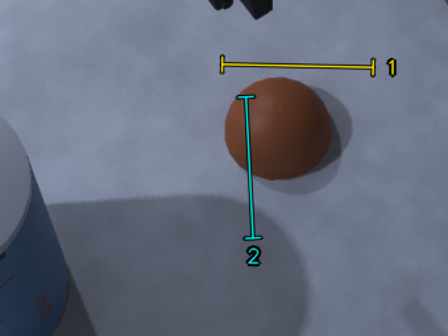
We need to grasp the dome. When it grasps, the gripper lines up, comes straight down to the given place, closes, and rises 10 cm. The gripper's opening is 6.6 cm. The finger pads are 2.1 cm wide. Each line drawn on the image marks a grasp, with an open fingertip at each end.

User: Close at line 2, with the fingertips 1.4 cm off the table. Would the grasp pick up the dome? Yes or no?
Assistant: No
